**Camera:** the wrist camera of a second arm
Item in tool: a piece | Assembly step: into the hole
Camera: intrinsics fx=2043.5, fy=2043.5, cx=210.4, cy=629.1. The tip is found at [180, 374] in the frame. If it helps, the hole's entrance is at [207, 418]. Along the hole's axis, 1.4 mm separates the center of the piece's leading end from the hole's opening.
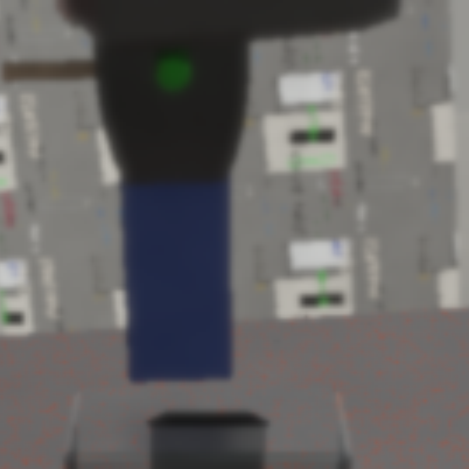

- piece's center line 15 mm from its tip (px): [173, 126]
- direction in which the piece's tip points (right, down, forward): [0.02, 0.80, 0.60]
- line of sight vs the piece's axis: 61°
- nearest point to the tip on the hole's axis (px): [207, 394]
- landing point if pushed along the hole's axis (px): [180, 398]

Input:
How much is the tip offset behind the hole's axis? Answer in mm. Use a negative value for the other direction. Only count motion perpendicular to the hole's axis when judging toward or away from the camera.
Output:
+3.5

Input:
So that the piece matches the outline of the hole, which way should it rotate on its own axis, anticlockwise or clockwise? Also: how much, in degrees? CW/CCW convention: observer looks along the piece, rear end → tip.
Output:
clockwise, 2°

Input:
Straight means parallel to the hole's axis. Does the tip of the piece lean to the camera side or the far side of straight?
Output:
It leans to the far side, by 11°.

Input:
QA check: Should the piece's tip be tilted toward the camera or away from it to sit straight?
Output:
The tip should be tilted 11° toward the camera.

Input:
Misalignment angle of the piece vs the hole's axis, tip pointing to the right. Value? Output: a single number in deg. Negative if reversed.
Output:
+1
